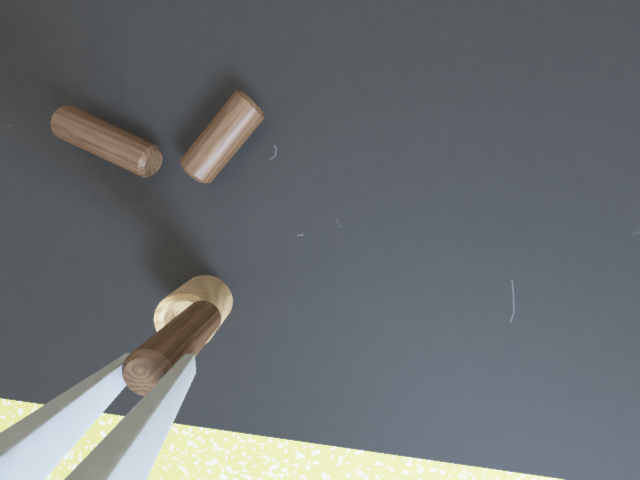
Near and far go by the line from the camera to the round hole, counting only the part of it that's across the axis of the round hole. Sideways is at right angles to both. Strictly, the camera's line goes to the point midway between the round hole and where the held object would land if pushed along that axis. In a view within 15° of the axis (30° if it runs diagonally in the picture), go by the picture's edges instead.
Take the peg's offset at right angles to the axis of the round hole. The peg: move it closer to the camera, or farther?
Farther

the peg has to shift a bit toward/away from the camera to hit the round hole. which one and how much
away, 9.3 mm

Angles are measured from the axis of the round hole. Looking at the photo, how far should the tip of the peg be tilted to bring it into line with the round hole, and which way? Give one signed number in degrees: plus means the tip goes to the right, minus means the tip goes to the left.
-1.9°

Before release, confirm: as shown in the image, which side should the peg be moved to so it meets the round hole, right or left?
Left

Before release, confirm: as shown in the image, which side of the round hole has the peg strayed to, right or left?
Right

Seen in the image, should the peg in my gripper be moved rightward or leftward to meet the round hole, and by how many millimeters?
Leftward, 4.8 mm
